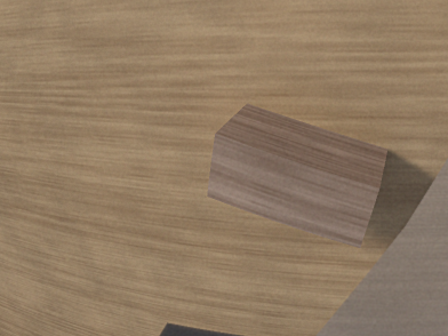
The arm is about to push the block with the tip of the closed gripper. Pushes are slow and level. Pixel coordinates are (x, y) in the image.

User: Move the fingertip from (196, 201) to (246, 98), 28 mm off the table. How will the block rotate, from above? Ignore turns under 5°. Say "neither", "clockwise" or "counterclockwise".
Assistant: clockwise
